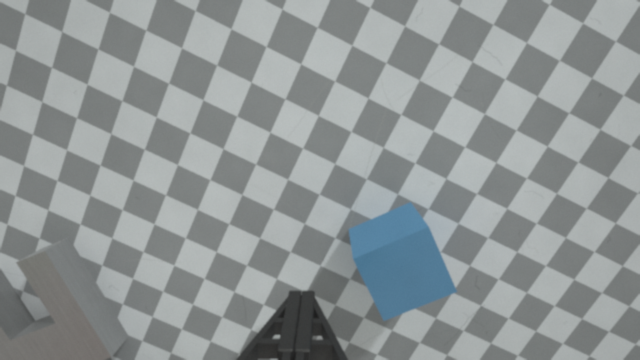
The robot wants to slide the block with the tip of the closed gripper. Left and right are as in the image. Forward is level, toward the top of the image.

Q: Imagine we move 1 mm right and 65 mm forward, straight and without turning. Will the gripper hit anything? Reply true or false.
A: false

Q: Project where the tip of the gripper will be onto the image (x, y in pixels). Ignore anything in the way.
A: (302, 139)

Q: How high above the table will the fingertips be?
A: 16 mm
